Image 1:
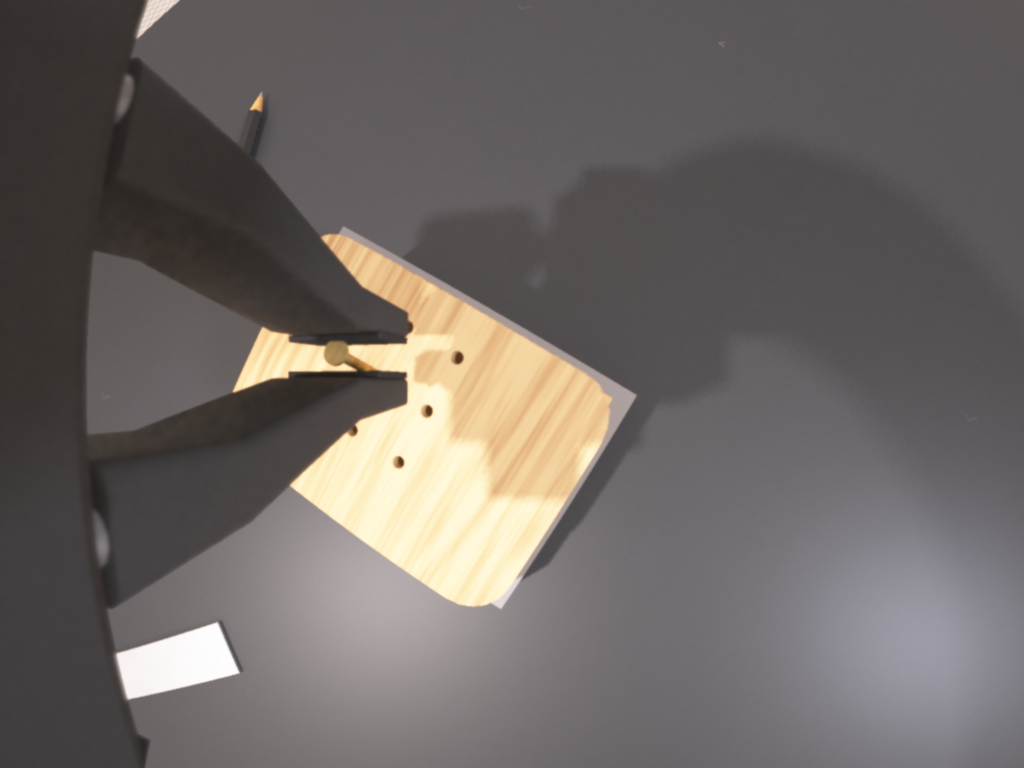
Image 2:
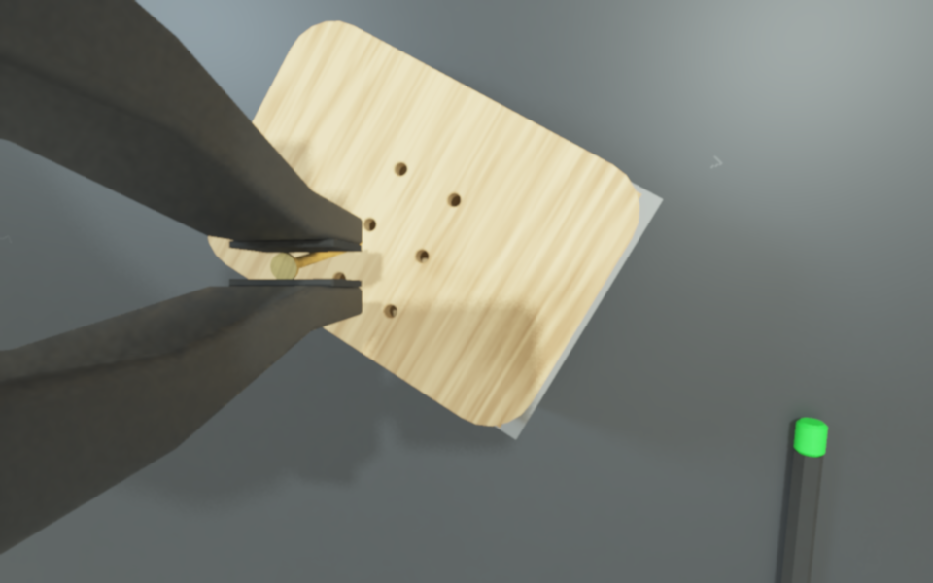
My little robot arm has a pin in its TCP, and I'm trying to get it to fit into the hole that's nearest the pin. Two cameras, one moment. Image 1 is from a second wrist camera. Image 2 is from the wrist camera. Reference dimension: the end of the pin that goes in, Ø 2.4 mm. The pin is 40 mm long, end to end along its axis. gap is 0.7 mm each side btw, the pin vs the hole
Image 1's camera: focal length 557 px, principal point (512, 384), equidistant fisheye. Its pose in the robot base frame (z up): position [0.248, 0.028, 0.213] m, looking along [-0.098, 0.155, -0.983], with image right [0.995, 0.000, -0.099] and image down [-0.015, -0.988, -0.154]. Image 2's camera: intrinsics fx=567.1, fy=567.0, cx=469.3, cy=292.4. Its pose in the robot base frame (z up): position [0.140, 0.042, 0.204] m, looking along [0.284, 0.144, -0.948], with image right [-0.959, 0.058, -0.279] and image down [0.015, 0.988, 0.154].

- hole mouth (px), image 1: (426, 411)
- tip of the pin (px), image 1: (408, 391)
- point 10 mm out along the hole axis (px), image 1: (413, 412)
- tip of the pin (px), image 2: (362, 241)
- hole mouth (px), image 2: (369, 224)
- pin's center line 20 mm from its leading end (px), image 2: (329, 252)
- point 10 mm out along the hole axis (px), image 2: (355, 219)
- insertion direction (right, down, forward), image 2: [0.19, 0.00, 0.98]
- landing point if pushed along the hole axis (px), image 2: (375, 244)
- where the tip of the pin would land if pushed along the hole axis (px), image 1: (420, 391)

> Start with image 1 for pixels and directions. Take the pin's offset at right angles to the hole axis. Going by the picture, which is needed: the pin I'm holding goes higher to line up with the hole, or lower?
lower

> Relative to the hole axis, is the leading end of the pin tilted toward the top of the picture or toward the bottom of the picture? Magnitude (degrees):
12° down

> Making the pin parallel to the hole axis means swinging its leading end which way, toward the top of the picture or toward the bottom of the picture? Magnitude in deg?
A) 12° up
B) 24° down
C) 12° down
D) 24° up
A

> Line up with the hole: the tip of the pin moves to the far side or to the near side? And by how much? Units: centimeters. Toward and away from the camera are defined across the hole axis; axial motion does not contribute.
0.12 cm to the near side

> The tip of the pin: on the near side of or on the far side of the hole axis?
far side
